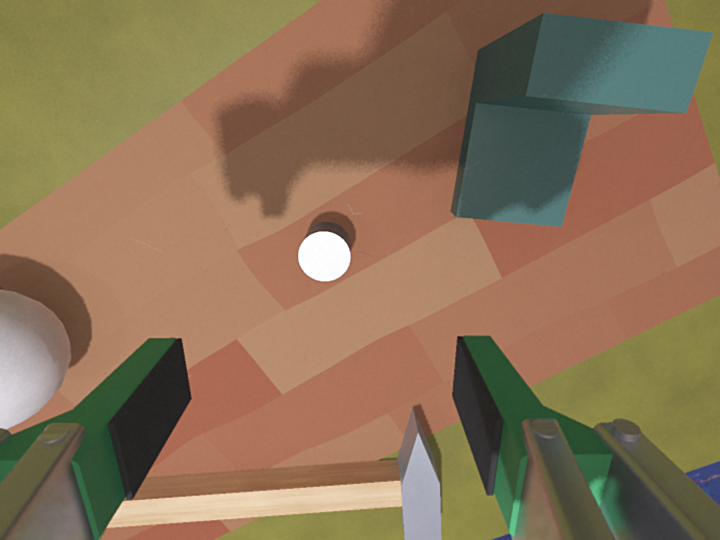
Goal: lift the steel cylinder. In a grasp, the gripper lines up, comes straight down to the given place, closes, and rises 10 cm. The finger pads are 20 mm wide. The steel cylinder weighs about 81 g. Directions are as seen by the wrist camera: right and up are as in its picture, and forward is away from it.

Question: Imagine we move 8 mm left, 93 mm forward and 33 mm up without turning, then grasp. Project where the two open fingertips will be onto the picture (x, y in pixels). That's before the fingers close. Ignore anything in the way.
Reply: [246, 259] and [396, 258]

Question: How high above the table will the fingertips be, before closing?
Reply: 13 mm

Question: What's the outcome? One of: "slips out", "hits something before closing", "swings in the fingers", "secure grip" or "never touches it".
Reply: secure grip

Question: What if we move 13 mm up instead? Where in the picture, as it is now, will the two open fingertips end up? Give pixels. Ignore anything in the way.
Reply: [187, 321] and [454, 319]

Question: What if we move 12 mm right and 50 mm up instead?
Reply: [228, 192] and [494, 191]

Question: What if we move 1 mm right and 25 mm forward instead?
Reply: [221, 351] and [441, 349]

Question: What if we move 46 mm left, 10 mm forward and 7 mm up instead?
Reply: [52, 338] and [298, 336]
